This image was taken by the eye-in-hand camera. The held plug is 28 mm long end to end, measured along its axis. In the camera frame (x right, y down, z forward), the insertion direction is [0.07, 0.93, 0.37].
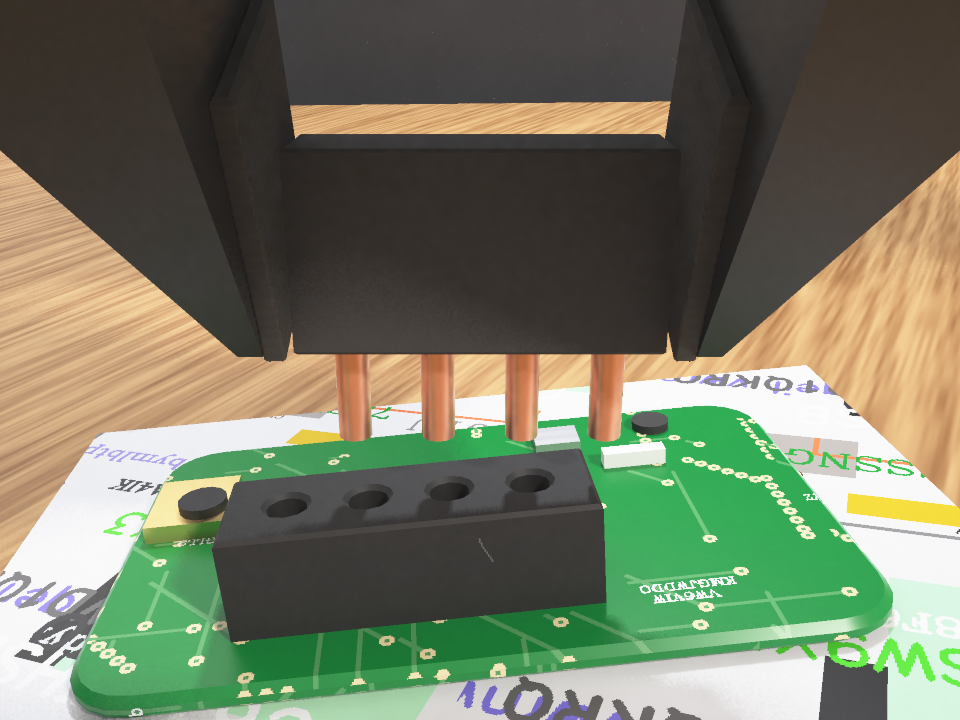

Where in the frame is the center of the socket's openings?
[408, 492]
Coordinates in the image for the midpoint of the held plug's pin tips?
[479, 434]
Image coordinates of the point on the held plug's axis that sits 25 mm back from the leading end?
[479, 175]
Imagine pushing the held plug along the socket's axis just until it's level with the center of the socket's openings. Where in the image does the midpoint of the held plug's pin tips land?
[483, 483]
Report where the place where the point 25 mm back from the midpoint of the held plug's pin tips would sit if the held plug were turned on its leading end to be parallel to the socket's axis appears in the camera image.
[459, 176]
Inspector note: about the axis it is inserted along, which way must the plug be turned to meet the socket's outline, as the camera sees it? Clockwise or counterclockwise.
counterclockwise
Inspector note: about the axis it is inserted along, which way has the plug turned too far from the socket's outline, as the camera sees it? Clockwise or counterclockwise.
clockwise
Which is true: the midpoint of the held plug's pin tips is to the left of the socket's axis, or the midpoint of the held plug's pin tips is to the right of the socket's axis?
Right
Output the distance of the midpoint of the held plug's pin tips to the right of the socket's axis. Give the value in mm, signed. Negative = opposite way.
7.5
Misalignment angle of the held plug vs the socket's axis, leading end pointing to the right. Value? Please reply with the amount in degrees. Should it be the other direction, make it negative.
-4
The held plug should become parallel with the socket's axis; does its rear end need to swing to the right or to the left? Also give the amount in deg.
Left, 4 degrees
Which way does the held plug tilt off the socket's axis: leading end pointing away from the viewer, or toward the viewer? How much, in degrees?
0 degrees
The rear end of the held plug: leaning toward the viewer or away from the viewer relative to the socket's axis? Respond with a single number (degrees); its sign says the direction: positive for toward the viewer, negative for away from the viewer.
0
